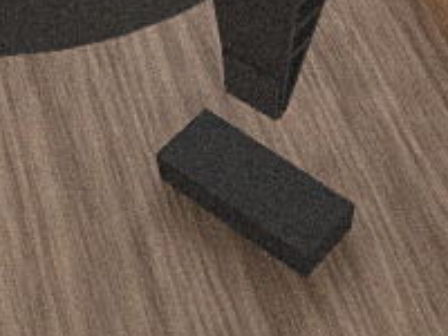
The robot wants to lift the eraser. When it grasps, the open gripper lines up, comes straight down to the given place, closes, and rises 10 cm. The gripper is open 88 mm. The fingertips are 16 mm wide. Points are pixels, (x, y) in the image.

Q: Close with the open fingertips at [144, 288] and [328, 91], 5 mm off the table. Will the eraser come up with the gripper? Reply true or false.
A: true
